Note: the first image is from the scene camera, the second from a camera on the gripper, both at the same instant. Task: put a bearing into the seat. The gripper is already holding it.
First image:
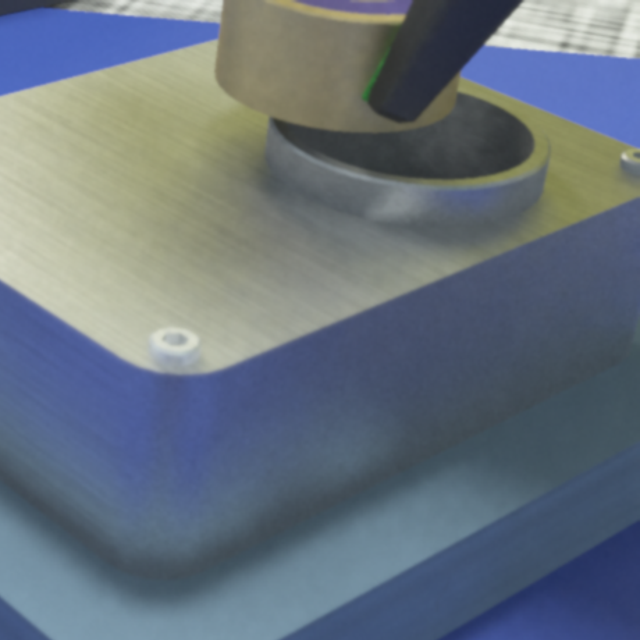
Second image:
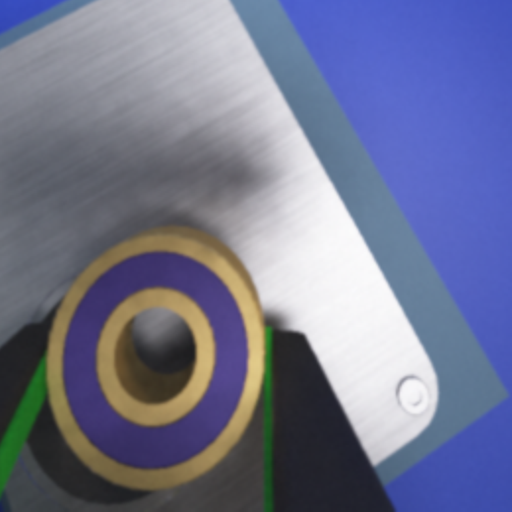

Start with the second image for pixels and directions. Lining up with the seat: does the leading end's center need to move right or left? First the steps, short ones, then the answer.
Leading end at (168, 331), seat at (116, 382)
Gap along the axis ≈ 2.8 mm
Pushed straight in, it lands at (170, 327)
Its miss has a component of 50.9 px right
Scale that way ≈ 5.73 px/mm
Offset = 50.9 / 5.73 = 8.9 mm
Answer: Left
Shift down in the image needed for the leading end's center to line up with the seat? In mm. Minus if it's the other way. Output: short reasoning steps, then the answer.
Leading end at (168, 331), seat at (116, 382)
Gap along the axis ≈ 2.8 mm
Pushed straight in, it lands at (170, 327)
Its miss has a component of 54.6 px up in the image
Scale that way ≈ 6.74 px/mm
Offset = 54.6 / 6.74 = 8.1 mm
Answer: 8.1
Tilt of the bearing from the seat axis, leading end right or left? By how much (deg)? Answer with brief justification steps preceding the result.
Leading end at (168, 331)
10 mm back along its center line: (160, 346)
If it were straight, that would be at (160, 344)
The difference has a component of 0.1 px left
At about 6.31 px/mm, that's 0.1 / 6.31 = 0.0 mm
Its rear end leans asin(0.0 / 10) = 0° that way
Answer: 0 deg
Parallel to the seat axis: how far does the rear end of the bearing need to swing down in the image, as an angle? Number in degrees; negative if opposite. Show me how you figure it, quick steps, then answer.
Leading end at (168, 331)
10 mm back along its center line: (160, 346)
If it were straight, that would be at (160, 344)
The difference has a component of 1.4 px down in the image
At about 7.39 px/mm, that's 1.4 / 7.39 = 0.2 mm
Its rear end leans asin(0.2 / 10) = 1° that way, so its leading end points up in the image
Answer: -1
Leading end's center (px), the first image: (334, 84)
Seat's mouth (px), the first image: (409, 127)
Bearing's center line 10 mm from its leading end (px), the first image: (345, 14)
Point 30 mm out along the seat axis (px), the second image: (69, 448)
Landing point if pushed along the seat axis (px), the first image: (331, 103)
